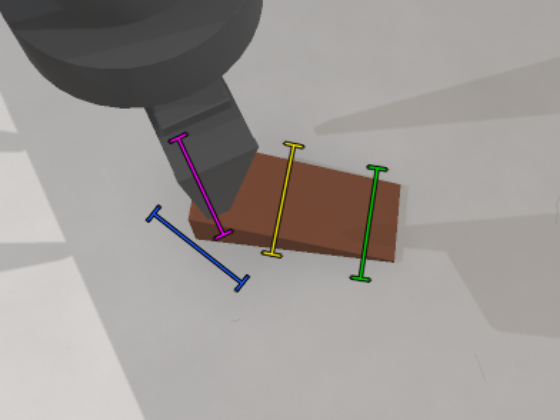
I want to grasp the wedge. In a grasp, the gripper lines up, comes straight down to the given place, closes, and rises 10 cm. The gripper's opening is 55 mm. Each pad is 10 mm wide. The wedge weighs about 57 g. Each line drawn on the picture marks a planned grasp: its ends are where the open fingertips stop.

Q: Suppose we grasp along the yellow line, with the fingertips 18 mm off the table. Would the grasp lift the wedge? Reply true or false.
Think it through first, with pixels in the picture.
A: Open fingertips: [271, 254] and [293, 145]
Way in: clear.
The fingers overlap it by 3 mm from their tips.
Width at the pads: 39 mm
Once gripped, the pads press on it about 5° from head-on.
Weight: about 57 g
Center of mass: [272, 202], 5 mm horizontally from the middle of where it's gripped
The pads can hold that.
Answer: true
